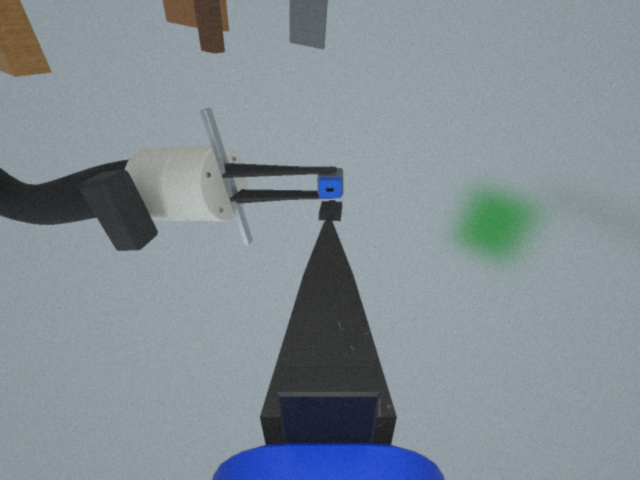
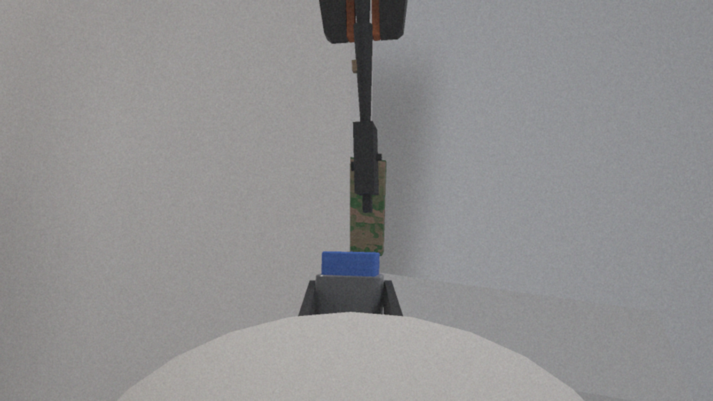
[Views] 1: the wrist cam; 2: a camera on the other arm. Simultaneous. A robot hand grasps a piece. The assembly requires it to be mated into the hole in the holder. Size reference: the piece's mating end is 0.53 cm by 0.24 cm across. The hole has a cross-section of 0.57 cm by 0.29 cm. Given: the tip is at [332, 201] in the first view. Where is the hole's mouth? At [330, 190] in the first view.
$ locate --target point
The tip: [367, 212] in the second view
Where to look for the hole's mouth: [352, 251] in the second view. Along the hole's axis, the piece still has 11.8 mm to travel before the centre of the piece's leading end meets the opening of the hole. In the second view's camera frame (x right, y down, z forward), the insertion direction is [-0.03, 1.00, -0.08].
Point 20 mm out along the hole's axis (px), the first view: [328, 201]
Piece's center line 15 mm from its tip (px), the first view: [331, 210]
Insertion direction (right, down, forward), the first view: [0.05, -0.55, 0.83]
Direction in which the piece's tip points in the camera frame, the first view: [0.09, -0.51, 0.86]
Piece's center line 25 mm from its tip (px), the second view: [365, 129]
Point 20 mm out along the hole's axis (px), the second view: [354, 184]
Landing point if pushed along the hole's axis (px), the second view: [366, 252]
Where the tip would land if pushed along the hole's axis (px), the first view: [333, 194]
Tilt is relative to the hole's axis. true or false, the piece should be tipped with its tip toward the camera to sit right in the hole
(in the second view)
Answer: true
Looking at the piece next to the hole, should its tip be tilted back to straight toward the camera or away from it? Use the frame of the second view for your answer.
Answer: Its tip should be tilted back toward the camera.
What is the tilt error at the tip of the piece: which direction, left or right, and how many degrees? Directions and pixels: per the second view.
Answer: Right, 3°
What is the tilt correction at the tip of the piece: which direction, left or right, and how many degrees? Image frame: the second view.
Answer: Left, 3°
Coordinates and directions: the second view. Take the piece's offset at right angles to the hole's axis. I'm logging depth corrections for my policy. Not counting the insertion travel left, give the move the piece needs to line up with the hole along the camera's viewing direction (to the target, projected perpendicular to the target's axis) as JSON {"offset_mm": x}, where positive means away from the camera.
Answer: {"offset_mm": -2.0}
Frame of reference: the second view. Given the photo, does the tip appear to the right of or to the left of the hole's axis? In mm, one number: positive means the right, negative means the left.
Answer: 4.3
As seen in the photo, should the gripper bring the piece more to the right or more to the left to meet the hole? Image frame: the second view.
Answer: It should bring it more to the left.
